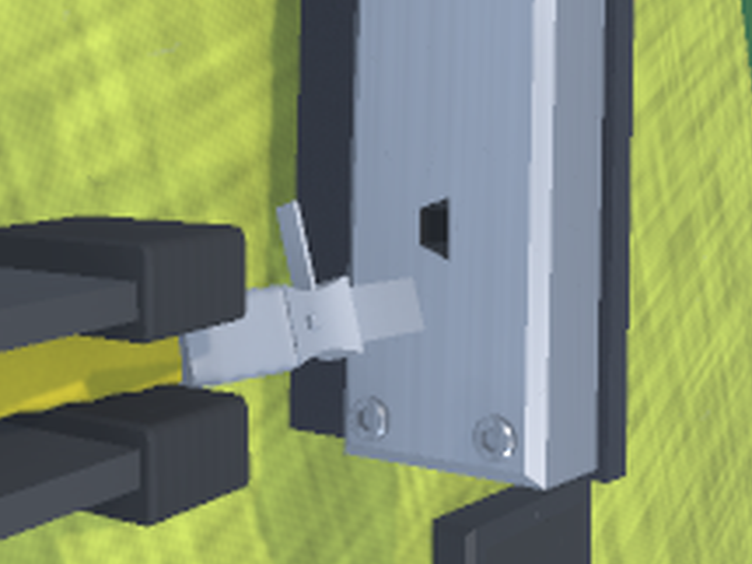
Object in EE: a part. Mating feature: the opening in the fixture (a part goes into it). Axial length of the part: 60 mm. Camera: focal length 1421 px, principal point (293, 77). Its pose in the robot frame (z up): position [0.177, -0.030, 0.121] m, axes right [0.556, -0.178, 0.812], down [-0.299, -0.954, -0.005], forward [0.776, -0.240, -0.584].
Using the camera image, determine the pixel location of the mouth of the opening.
(434, 227)
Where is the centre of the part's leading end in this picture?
(409, 305)
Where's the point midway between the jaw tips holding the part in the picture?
(162, 345)
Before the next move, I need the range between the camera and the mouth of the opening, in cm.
17.7 cm
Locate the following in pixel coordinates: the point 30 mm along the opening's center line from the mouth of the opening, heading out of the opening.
(292, 235)
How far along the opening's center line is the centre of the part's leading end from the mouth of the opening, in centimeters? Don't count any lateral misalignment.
0.87 cm
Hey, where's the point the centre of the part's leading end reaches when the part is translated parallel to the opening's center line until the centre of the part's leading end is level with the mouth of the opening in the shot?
(446, 300)
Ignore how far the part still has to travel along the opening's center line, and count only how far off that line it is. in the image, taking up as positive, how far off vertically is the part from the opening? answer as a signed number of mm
-9.0 mm
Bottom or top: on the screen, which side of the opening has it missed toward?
bottom
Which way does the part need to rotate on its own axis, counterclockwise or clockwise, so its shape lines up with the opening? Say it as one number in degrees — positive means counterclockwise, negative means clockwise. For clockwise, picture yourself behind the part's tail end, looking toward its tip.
-16.9
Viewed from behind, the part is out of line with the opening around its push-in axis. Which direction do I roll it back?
Clockwise
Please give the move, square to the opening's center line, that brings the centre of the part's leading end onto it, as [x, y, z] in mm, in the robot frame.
[3.1, 8.2, -1.9]
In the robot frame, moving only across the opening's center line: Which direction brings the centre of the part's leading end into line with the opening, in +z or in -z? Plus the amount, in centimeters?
-z, 0.19 cm
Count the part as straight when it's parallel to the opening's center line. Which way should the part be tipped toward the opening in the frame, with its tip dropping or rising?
dropping
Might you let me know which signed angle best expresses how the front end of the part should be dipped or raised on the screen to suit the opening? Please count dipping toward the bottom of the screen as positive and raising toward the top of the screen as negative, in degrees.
+1.9°
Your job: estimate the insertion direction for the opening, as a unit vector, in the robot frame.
[0.94, -0.35, 0.00]
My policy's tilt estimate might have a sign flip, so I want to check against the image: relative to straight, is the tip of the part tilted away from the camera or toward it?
The tip is tilted toward the camera.
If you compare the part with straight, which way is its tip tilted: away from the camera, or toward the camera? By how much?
Toward the camera, 11.3 degrees
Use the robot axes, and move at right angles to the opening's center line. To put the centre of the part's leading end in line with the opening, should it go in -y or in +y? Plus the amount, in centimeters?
+y, 0.82 cm
